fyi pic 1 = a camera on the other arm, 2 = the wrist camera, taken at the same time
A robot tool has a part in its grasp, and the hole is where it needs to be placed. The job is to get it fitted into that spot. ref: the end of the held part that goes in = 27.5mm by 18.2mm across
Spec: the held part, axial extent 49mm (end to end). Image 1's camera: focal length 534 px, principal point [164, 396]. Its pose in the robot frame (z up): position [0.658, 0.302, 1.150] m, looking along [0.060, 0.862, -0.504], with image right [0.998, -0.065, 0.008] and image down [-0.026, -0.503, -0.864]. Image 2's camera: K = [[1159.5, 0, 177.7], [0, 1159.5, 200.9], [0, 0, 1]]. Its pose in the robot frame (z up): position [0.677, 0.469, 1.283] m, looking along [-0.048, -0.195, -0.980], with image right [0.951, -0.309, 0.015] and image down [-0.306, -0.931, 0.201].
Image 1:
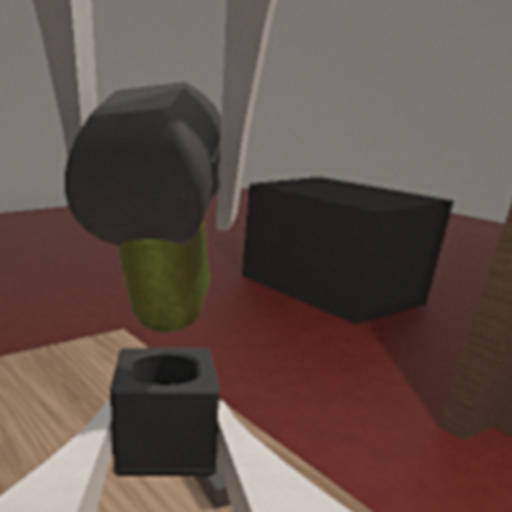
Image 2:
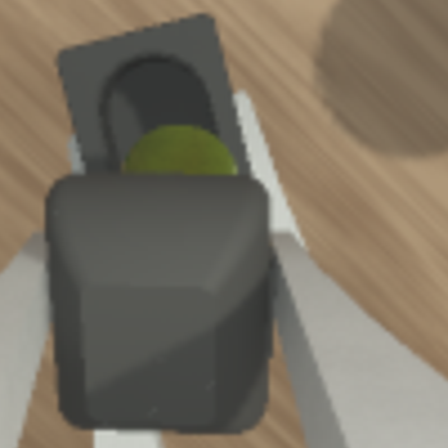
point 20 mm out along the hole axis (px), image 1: [164, 298]
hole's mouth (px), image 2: [159, 136]
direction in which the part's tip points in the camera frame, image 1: [0.15, 0.75, 0.65]

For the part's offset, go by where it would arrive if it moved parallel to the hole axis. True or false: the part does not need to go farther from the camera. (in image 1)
False

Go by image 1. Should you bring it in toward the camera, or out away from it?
Out away from it
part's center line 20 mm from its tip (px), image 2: [171, 251]

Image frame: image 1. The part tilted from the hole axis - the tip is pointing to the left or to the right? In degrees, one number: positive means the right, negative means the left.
8

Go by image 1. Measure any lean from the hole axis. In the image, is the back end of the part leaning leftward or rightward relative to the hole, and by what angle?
Leftward, 8°
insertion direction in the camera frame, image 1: [0.00, 0.92, 0.38]
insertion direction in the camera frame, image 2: [0.03, -0.07, 1.00]
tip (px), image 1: [173, 306]
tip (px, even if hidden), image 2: [183, 195]

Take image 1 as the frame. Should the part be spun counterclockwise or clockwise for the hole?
Counterclockwise

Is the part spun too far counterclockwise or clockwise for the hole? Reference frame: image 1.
Clockwise
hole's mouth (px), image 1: [164, 366]
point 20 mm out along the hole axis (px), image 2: [153, 138]
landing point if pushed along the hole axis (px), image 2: [185, 188]
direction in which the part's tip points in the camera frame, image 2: [0.09, -0.41, 0.91]
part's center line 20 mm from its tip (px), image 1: [161, 233]
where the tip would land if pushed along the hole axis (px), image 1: [172, 379]

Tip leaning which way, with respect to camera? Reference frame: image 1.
Away from the camera.

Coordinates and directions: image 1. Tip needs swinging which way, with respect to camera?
Toward the camera.
